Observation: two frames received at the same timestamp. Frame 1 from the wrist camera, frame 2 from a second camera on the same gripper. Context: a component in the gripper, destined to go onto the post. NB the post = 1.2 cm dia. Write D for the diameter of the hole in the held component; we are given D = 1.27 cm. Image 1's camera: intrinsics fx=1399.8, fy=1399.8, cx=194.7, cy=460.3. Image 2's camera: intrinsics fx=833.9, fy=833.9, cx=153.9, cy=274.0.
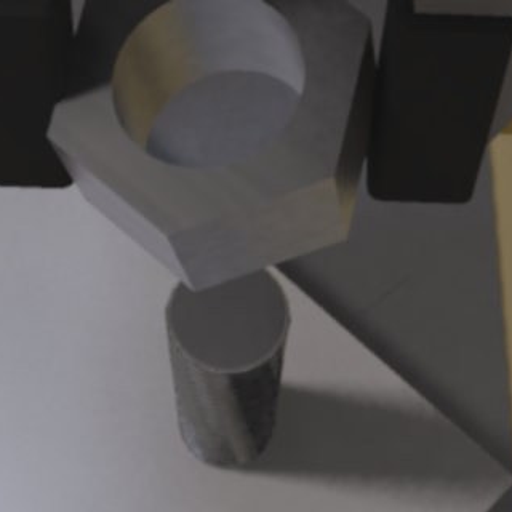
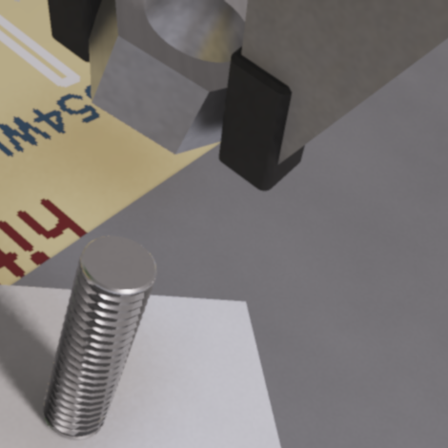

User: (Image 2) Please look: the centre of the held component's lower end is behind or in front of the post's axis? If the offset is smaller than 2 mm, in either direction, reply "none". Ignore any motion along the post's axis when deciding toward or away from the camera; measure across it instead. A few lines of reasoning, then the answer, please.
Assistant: Image 2: lower end at (166, 87), post at (119, 262)
Image 1: lower end at (231, 149), post at (228, 312)
Let g be the gap along the axis, d the offset away from image 2's camera, and s the offset to the right in image 2
s ≈ -0.7 mm
In image 2 it looks 21.8 mm out along the axis: 0.7 g + 0.71 d = 21.8
In image 1 it looks 11.6 mm out along the axis: 0.33 g - 0.81 d - 0.49 s = 11.6
Solving: g = 32.0 mm, d = -0.9 mm
=> none
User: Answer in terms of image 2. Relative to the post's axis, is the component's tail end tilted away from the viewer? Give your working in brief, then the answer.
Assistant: If it were straight, the component would be seen about 57° from end-on
It's seen about 51° from end-on
Its tail end leans 57 - 51 = 6° toward the viewer, so its lower end points away from the viewer
=> No
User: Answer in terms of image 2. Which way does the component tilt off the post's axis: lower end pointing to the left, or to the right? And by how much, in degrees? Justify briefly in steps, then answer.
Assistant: Lower end at (166, 87)
10 mm back along its center line: (197, 22)
If it were straight, that would be at (187, 14)
The difference has a component of 11.6 px to the right
At about 8.97 px/mm, that's 11.6 / 8.97 = 1.3 mm
Its tail end leans asin(1.3 / 10) = 7° that way, so its lower end points to the left
=> 7 degrees left
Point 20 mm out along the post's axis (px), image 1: (229, 230)
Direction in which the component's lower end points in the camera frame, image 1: [0.18, 0.24, 0.95]
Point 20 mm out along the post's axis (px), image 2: (150, 159)
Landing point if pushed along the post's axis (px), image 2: (113, 265)
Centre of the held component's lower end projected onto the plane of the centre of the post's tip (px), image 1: (228, 299)
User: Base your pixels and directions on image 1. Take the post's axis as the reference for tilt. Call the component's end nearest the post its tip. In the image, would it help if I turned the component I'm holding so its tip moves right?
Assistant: No
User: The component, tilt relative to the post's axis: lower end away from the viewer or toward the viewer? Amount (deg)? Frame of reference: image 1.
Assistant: 1 degree toward
